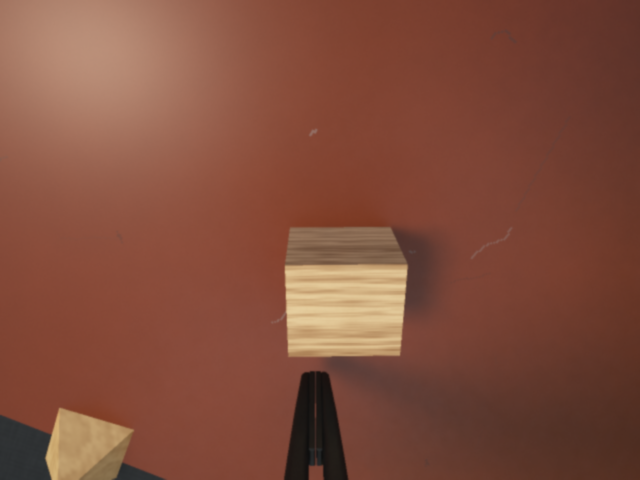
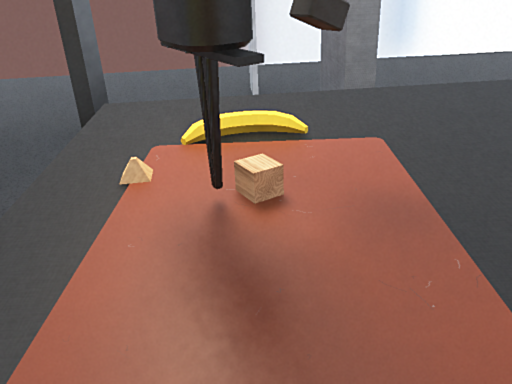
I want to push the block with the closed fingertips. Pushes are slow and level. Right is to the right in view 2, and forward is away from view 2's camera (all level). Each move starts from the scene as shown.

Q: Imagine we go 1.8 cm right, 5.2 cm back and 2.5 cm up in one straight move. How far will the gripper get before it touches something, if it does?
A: All the way

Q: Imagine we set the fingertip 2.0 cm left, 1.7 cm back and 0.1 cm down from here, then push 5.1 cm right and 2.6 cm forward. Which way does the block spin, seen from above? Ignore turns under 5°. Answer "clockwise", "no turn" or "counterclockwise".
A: no turn

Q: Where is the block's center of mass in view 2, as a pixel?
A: [258, 177]

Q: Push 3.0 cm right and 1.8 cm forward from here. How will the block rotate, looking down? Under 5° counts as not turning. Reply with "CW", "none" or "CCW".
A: CW

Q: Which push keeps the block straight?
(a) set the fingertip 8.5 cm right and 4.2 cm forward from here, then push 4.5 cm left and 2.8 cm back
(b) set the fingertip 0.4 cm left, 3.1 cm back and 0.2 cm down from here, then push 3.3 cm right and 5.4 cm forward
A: (a)

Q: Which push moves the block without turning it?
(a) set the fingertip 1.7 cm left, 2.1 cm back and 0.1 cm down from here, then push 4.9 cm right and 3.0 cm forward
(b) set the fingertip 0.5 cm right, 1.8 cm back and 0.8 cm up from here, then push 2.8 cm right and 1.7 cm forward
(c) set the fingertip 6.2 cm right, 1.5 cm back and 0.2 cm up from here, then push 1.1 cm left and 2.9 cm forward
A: (a)

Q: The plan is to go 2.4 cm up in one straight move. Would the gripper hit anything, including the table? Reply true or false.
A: false

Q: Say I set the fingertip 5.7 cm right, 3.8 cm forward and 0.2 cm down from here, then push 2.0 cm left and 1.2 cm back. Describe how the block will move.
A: It slides, and turns counterclockwise by about 15° (seen from above).

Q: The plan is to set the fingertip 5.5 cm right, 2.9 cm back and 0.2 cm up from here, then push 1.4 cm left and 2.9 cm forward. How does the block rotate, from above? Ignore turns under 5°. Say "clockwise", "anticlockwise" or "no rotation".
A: no rotation

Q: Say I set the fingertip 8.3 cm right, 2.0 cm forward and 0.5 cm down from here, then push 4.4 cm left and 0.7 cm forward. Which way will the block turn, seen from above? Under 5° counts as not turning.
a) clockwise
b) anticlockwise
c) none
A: b

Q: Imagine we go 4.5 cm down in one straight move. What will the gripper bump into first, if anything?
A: The table

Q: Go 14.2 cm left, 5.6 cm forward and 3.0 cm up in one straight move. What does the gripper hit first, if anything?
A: Nothing
